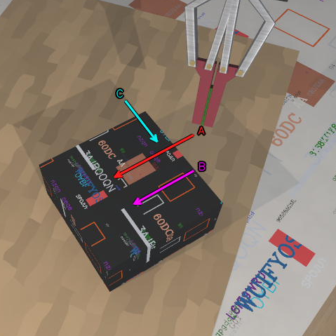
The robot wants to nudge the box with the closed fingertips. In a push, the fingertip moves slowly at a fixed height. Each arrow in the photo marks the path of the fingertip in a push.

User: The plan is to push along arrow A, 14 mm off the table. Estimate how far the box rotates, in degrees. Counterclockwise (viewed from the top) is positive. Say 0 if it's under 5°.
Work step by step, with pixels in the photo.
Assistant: The push goes from (192, 135) to (115, 176).
In the photo, it goes mostly left.
The center of mass is at (128, 198). Projected to the push's height, it's at (128, 205).
The push's line passes above the center of mass.
Pushing left, above the center of mass, turns it counterclockwise.
Answer: 29
